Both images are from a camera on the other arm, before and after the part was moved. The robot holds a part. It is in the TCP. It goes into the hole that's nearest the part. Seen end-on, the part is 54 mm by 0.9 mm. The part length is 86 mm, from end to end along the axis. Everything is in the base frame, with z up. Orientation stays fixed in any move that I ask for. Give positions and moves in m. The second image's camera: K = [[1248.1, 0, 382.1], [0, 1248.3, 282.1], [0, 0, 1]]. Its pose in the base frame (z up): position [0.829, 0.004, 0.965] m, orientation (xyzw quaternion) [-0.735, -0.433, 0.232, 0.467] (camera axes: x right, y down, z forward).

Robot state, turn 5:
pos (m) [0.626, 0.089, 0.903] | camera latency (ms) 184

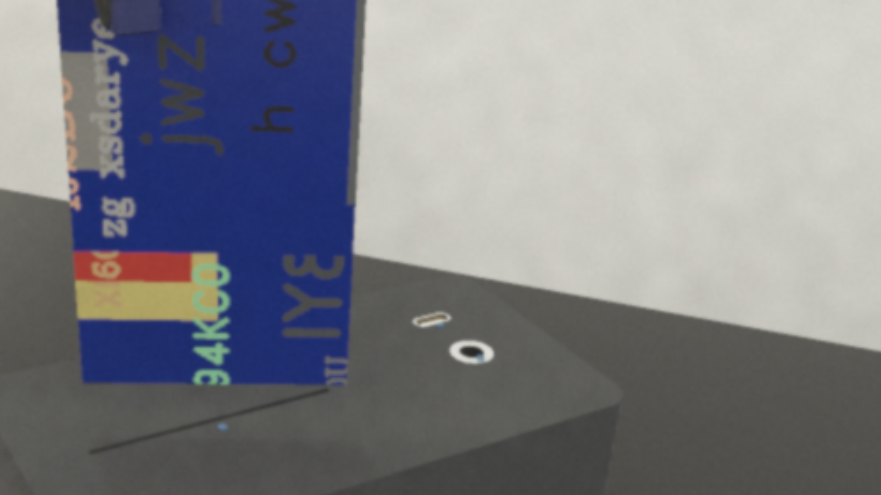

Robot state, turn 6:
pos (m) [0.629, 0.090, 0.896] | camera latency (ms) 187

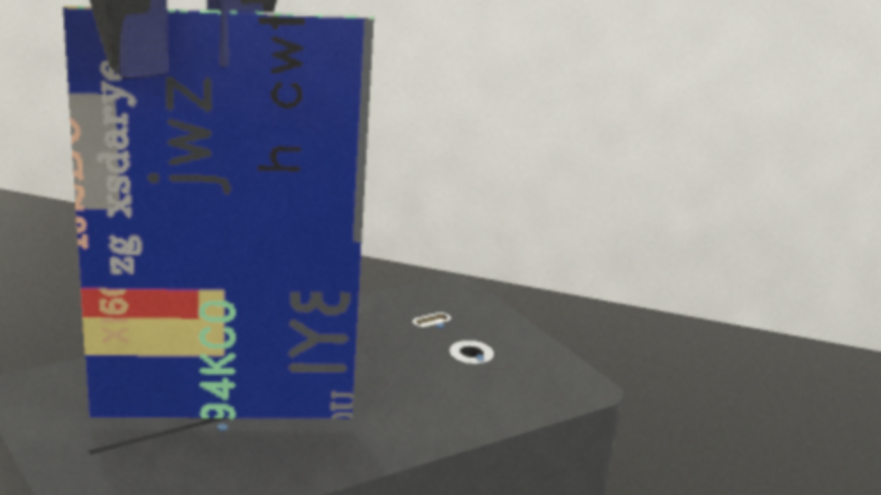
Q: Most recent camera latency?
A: 187 ms

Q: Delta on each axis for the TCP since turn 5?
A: [0.003, 0.001, -0.007]
